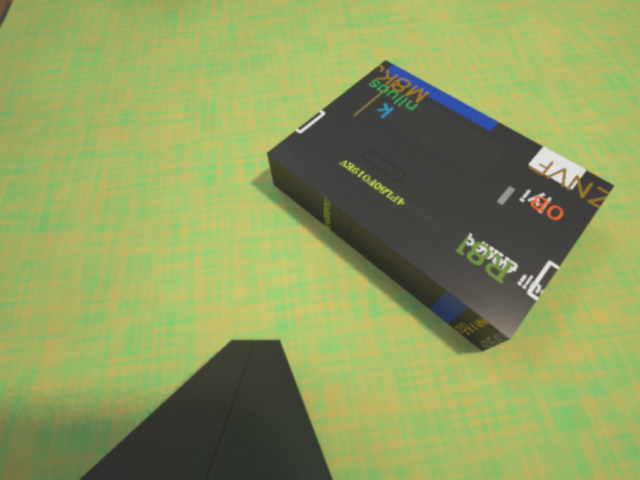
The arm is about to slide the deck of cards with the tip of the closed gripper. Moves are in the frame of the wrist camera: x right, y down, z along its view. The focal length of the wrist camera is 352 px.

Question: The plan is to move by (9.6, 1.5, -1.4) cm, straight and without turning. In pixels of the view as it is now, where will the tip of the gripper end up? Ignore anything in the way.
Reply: (636, 439)

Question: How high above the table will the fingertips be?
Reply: 1.3 cm

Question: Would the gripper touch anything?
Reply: No

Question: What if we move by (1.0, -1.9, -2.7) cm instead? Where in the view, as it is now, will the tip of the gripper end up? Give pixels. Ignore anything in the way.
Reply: (282, 314)

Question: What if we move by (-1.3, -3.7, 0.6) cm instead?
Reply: (220, 233)

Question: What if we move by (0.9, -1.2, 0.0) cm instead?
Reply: (290, 318)

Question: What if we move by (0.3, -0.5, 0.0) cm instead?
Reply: (267, 343)

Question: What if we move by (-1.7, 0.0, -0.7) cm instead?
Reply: (188, 369)

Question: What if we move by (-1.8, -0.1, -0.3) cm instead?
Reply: (192, 360)
